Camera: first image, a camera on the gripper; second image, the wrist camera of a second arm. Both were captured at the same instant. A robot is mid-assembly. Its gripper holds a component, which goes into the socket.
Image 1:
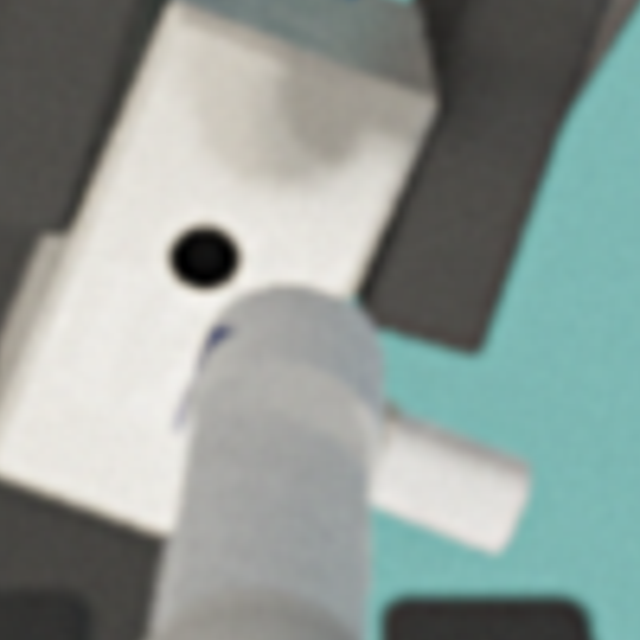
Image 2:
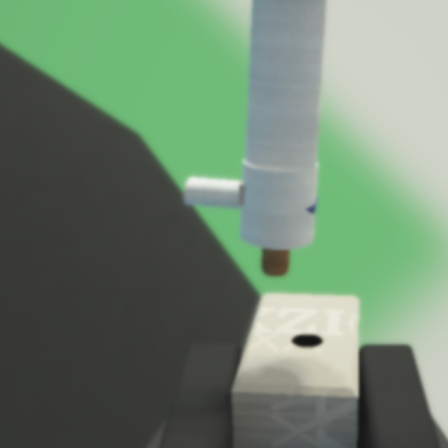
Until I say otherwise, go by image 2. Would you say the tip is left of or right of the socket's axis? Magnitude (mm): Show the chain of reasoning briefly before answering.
Tip at (274, 272), socket at (307, 340)
Gap along the axis ≈ 11.2 mm
Pushed straight in, it lands at (275, 346)
Its miss has a component of 32.0 px left
Scale that way ≈ 7.0 px/mm
Offset = 32.0 / 7.0 = 4.6 mm
Answer: Left, 4.6 mm
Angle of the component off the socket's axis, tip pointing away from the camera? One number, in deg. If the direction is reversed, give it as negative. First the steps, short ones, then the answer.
Tip at (274, 272)
30 mm back along its center line: (286, 56)
If it were straight, that would be at (273, 55)
The difference has a component of 0.2 px toward the camera
At about 0.74 px/mm, that's 0.2 / 0.74 = 0.3 mm
Its rear end leans asin(0.3 / 30) = 1° that way, so its tip points away from the camera
Answer: +1
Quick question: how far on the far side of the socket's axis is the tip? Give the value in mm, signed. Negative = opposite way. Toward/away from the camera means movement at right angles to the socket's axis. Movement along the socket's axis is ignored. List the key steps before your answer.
Image 2: tip at (274, 272), socket at (307, 340)
Image 1: tip at (293, 331), socket at (204, 258)
Let g be the gap along the axis, d the offset away from image 2's camera, and s the offset to the right in image 2
s ≈ -4.6 mm
In image 2 it looks 9.2 mm out along the axis: 0.9 g + 0.45 d + 0.01 s = 9.2
In image 1 it looks 3.7 mm out along the axis: 0.39 g + 0.89 d - 0.23 s = 3.7
Solving: g = 11.3 mm, d = -2.0 mm
Answer: -2.0
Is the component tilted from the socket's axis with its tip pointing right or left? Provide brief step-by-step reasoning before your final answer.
Tip at (274, 272)
30 mm back along its center line: (286, 56)
If it were straight, that would be at (273, 55)
The difference has a component of 13.0 px right
At about 7.71 px/mm, that's 13.0 / 7.71 = 1.7 mm
Its rear end leans asin(1.7 / 30) = 3° that way, so its tip points left
Answer: Left
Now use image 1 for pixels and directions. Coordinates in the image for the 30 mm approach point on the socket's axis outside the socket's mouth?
(195, 504)
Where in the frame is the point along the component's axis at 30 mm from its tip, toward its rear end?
(266, 597)
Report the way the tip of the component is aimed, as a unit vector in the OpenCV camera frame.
[0.04, -0.26, 0.97]
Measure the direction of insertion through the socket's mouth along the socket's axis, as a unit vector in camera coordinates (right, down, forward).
[-0.01, -0.28, 0.96]
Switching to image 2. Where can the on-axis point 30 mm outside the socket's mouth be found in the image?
(307, 137)
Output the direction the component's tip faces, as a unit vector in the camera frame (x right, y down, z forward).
[-0.06, 0.97, 0.22]
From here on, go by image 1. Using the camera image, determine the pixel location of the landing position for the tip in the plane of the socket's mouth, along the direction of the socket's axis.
(290, 250)
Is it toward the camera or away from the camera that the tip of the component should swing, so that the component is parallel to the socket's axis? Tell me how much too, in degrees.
Toward, 1°
